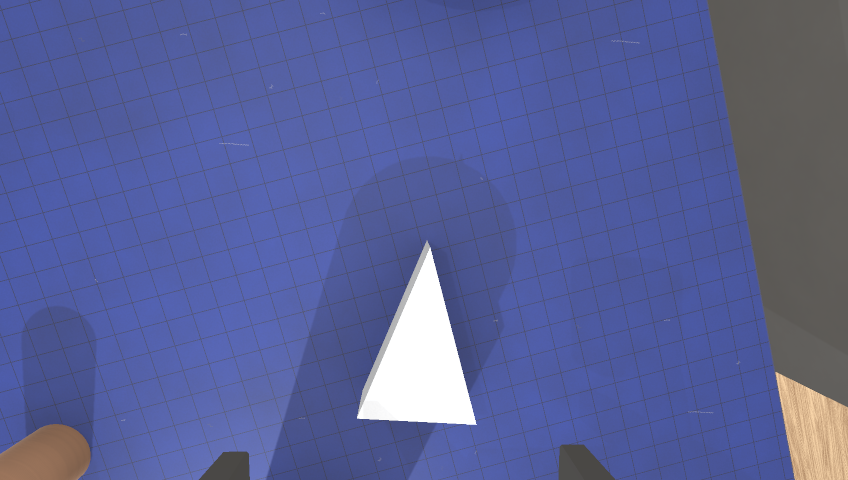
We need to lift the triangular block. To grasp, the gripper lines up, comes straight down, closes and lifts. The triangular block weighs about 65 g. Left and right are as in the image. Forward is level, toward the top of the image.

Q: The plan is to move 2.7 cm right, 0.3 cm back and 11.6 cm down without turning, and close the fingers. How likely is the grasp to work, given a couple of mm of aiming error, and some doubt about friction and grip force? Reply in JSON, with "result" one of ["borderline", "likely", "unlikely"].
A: {"result": "borderline"}
